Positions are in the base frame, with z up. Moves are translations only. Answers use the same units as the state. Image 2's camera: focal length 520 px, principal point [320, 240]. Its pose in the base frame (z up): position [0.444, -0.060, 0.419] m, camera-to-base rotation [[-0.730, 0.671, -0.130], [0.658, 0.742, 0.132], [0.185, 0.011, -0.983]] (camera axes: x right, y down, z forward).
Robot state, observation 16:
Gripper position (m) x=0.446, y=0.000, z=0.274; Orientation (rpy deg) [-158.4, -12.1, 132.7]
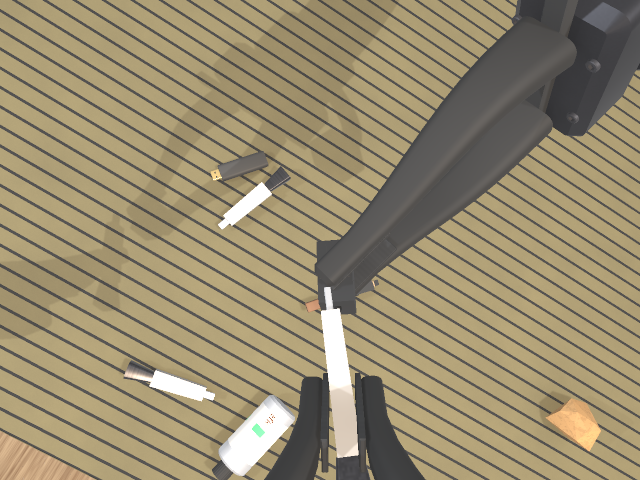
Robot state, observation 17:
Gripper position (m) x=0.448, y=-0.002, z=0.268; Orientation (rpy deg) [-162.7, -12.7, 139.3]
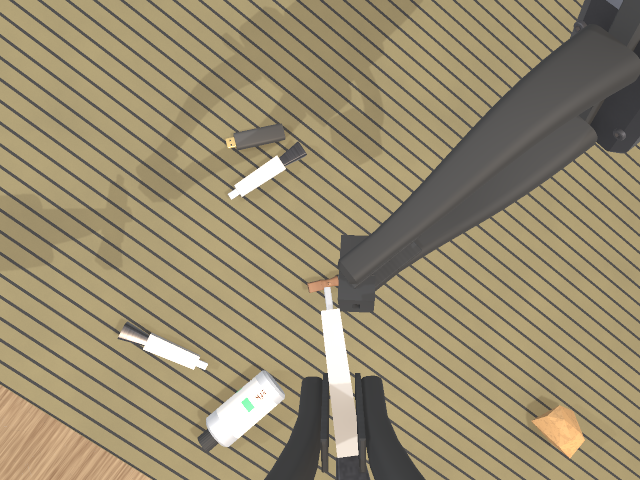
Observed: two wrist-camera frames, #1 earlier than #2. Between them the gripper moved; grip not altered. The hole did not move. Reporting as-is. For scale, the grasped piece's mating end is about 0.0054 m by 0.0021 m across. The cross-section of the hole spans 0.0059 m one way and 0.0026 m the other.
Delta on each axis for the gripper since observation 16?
x=0.002, y=-0.002, z=-0.006
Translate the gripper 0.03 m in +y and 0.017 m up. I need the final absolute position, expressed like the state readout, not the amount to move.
x=0.448, y=0.028, z=0.285
